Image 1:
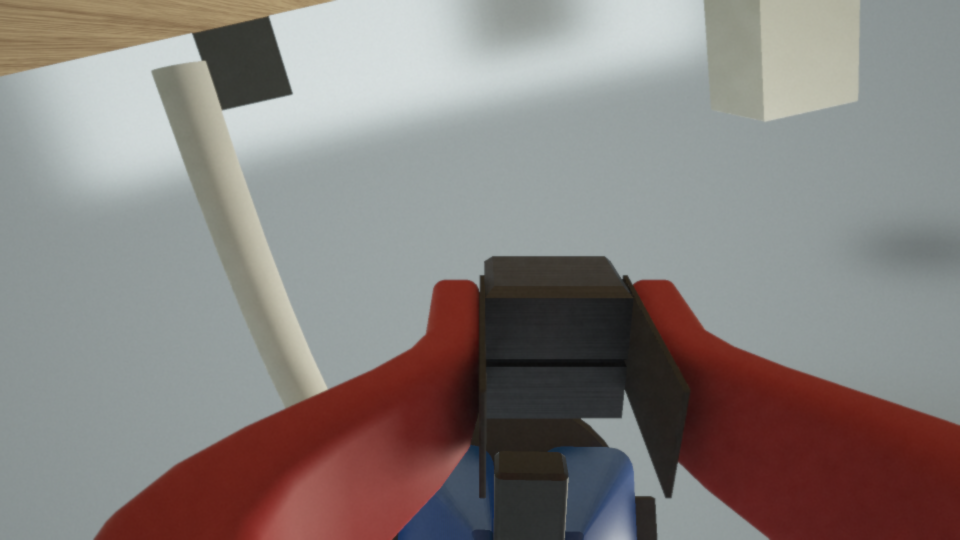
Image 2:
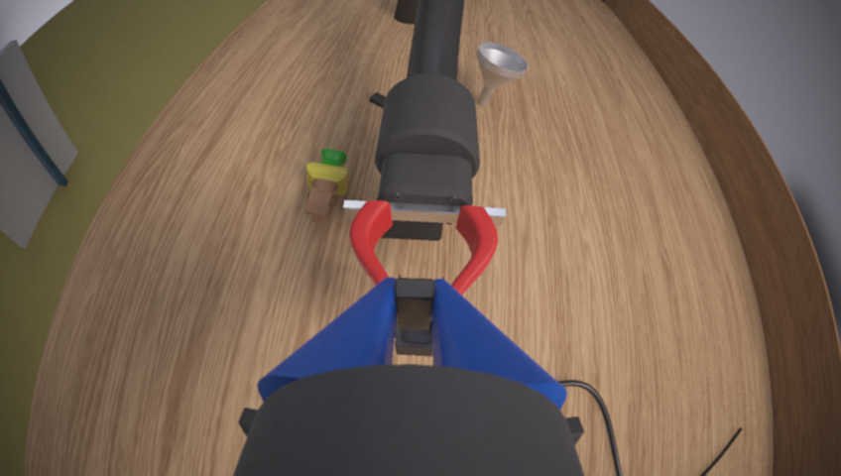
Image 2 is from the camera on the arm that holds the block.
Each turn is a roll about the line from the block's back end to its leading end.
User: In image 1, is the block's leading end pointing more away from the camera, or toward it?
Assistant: toward
